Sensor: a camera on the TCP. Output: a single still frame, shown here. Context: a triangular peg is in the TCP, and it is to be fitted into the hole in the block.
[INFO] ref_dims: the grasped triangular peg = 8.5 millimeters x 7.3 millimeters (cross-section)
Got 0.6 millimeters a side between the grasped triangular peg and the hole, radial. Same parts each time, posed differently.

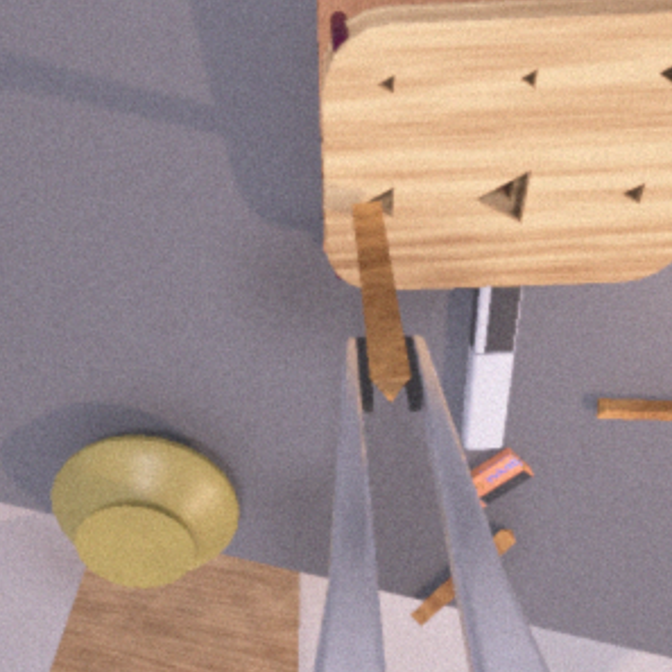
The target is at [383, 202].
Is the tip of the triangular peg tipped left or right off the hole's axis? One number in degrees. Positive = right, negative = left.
0.0
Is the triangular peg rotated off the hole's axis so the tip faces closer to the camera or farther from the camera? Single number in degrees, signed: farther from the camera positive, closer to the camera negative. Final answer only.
0.0
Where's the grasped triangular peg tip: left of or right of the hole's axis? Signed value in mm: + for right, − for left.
-5.3
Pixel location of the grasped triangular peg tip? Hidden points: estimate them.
[366, 209]
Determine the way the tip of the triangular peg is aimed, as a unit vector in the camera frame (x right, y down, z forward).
[-0.01, -0.68, 0.73]

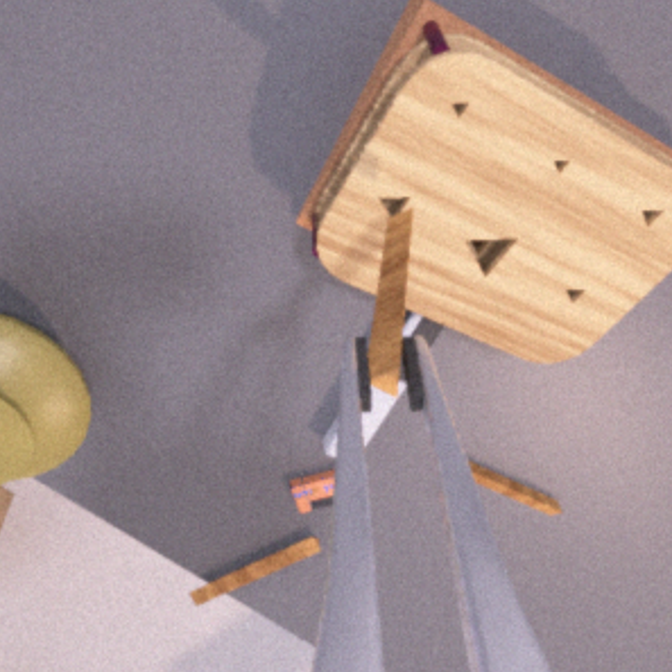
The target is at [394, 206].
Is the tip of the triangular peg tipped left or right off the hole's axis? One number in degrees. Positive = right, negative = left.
8.3
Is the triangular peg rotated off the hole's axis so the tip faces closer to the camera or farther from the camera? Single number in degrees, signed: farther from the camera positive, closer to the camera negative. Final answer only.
5.2
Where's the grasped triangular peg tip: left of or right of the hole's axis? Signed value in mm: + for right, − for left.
2.2
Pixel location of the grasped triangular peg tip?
[404, 219]
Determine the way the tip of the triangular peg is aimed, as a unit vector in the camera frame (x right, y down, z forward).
[0.16, -0.64, 0.75]

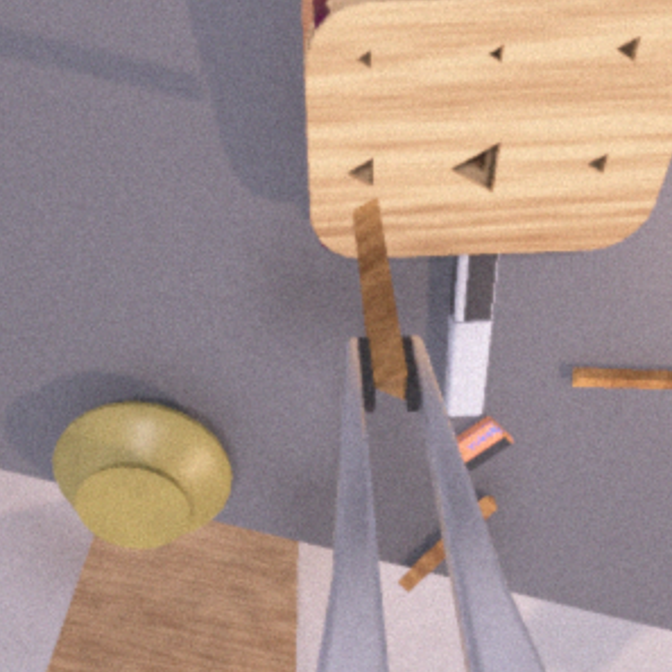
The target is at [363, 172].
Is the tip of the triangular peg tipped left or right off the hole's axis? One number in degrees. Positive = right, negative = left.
0.0
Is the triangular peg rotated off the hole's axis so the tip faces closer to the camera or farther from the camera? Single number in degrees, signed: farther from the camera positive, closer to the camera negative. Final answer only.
0.0
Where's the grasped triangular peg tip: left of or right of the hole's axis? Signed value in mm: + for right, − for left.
0.0
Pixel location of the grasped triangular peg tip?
[368, 209]
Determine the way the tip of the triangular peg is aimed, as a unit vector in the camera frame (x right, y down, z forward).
[-0.01, -0.68, 0.73]

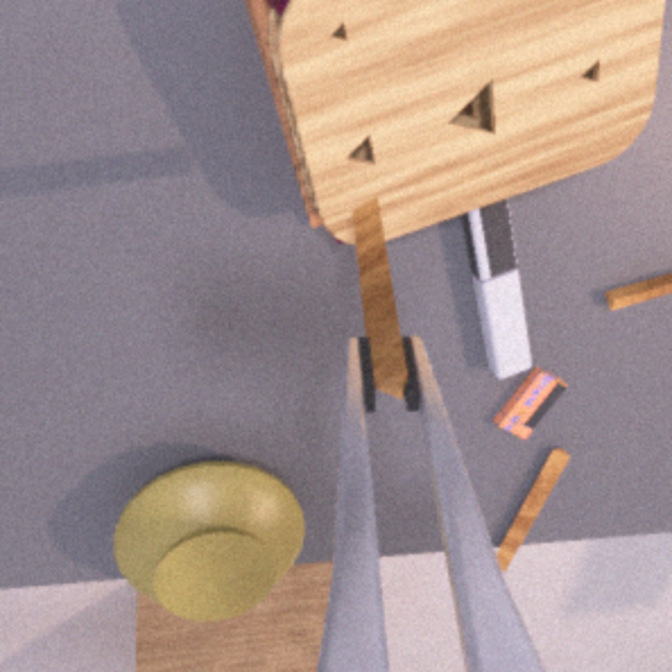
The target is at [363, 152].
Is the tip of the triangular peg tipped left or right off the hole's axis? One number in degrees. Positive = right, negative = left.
13.7
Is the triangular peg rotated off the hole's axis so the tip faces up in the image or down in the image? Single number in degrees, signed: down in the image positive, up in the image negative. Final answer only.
-3.8
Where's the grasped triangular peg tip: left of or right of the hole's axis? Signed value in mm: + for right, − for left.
-2.9
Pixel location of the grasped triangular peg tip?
[368, 209]
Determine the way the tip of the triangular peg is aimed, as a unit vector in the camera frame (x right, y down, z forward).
[-0.01, -0.68, 0.73]

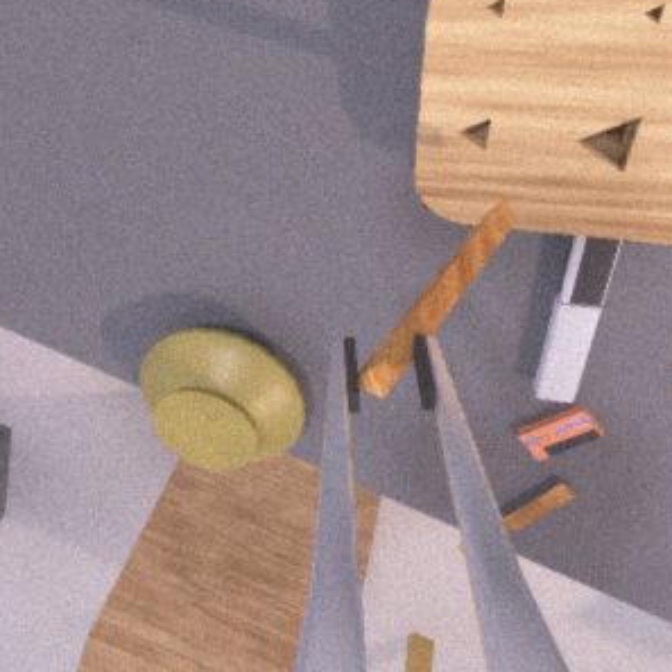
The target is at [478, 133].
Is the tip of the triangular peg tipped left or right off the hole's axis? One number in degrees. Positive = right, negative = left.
20.1
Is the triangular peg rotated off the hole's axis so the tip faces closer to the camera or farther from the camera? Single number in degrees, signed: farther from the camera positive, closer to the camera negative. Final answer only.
3.1
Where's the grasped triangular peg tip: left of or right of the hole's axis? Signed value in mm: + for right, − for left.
9.4
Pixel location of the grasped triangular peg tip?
[504, 209]
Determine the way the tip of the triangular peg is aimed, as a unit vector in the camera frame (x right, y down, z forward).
[0.55, -0.63, 0.54]

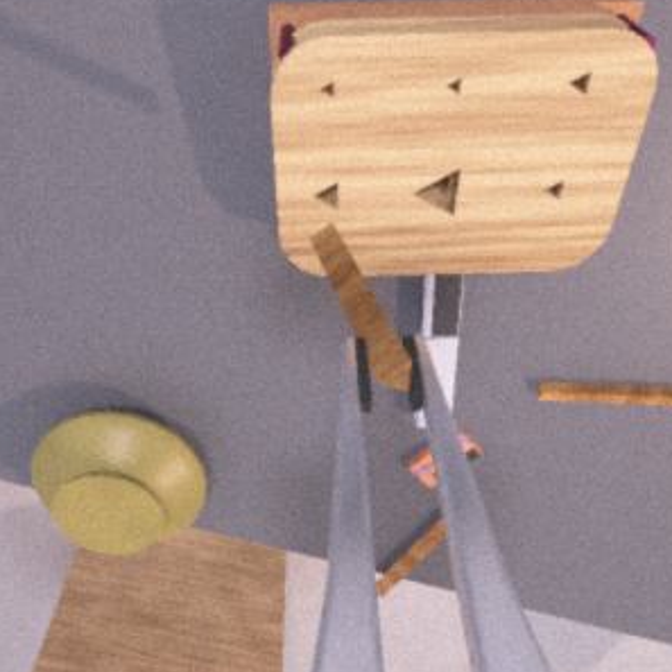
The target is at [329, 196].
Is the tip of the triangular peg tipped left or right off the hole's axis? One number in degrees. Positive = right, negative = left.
-11.1
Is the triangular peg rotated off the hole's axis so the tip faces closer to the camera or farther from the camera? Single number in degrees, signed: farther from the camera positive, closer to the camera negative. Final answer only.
6.9
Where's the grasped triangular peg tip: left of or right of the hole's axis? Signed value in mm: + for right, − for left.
-2.1
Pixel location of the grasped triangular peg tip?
[324, 235]
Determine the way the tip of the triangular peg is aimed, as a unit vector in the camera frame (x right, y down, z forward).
[-0.19, -0.57, 0.80]
